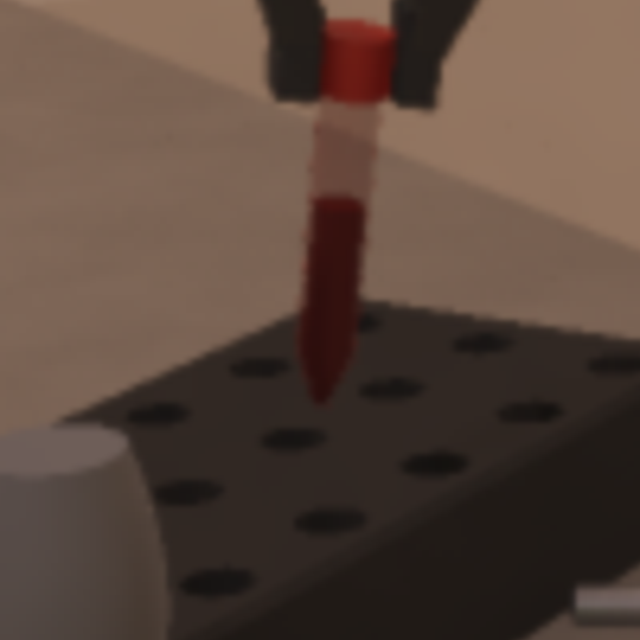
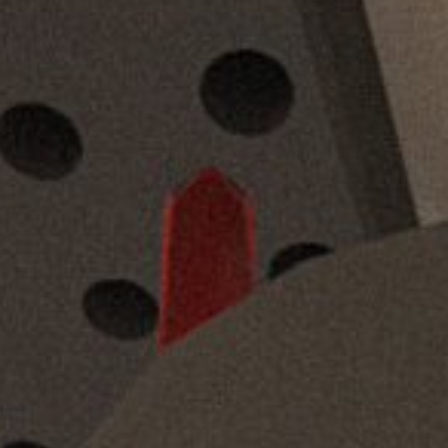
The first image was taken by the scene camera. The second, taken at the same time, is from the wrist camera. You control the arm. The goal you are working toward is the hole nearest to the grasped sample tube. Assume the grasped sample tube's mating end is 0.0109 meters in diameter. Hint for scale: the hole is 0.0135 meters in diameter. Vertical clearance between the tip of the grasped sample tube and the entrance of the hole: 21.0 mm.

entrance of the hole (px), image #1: x=331, y=520
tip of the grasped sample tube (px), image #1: x=320, y=404
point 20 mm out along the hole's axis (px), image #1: x=323, y=414
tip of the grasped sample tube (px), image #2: x=208, y=174
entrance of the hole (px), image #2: x=247, y=94
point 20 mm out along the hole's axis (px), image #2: x=227, y=177
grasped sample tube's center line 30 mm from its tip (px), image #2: x=208, y=311
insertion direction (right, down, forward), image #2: [0.14, -0.77, 0.63]
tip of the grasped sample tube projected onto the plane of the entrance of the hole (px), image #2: x=230, y=86
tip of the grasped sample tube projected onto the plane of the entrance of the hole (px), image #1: x=328, y=516
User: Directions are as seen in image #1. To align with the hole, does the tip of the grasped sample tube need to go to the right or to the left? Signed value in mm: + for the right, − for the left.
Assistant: 0.6
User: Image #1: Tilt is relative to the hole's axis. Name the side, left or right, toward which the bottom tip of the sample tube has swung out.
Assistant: left
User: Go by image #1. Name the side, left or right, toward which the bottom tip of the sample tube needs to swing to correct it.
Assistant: right
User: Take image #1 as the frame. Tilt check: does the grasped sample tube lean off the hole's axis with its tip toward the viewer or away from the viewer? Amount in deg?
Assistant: away, 3.9°
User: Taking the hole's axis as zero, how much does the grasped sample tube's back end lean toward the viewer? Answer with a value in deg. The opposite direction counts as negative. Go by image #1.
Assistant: 3.9
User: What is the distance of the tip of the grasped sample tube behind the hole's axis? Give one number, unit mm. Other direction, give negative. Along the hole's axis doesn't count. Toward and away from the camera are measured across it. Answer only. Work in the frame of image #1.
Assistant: 2.5
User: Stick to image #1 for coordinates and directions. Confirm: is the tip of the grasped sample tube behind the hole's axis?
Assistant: yes
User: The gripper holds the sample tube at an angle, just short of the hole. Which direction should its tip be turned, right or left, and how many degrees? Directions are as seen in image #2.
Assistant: Right, 7.0 degrees
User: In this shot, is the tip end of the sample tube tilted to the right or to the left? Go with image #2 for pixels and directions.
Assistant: It's tilted to the left.
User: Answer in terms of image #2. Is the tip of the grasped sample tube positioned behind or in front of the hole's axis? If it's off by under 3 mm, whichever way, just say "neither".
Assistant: neither
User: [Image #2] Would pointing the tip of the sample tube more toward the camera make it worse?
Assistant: No
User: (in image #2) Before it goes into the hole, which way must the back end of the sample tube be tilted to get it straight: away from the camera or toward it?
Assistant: The back end must be tilted 7.0° away from the camera.
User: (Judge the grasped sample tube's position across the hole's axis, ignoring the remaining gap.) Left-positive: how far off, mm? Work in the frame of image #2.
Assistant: 2.5 mm
